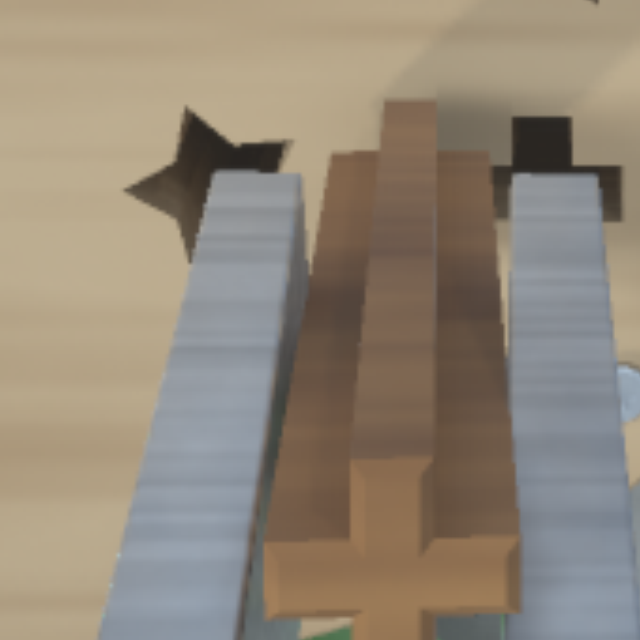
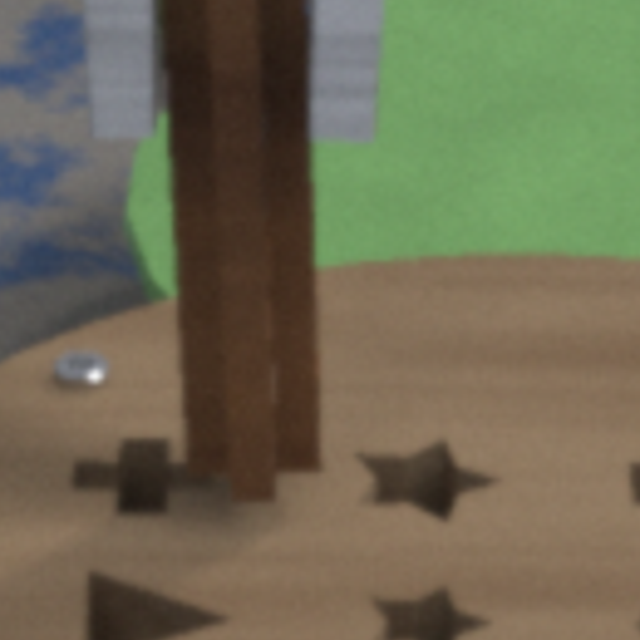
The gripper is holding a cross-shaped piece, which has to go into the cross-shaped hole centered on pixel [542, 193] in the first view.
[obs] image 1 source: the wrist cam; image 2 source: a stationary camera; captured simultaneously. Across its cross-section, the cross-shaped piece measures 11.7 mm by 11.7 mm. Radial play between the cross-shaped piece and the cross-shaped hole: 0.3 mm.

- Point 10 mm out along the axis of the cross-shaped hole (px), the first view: [541, 241]
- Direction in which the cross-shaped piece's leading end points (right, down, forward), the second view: [0.02, 0.74, 0.67]

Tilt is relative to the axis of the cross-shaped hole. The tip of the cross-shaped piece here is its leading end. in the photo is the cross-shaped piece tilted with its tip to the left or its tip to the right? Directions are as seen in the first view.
left

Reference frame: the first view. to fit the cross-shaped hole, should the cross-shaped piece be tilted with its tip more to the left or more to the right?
right
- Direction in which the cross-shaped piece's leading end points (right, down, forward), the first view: [-0.13, -0.24, 0.96]
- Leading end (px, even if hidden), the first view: [410, 174]
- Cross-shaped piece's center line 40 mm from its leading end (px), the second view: [237, 76]

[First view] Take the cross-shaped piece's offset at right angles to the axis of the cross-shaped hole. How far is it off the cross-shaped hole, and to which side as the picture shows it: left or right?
9.9 mm to the left

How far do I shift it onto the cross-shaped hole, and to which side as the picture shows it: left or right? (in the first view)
9.9 mm to the right
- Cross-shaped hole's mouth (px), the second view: [143, 475]
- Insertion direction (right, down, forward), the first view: [-0.09, -0.35, 0.93]
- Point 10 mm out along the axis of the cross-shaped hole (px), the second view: [142, 377]

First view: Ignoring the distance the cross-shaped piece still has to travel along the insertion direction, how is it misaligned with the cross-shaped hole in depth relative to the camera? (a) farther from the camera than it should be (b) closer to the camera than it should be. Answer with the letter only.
b

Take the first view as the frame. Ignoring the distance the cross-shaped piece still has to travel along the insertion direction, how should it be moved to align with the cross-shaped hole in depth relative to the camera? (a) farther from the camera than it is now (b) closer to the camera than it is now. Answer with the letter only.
a
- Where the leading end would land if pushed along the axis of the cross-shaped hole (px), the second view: [254, 493]
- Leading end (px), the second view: [254, 465]
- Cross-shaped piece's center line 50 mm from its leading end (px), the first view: [401, 386]

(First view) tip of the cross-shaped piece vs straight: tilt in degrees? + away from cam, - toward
+6.4°

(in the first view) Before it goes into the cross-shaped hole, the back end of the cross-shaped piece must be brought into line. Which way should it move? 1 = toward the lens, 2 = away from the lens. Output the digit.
2
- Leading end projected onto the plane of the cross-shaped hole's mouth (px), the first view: [412, 161]
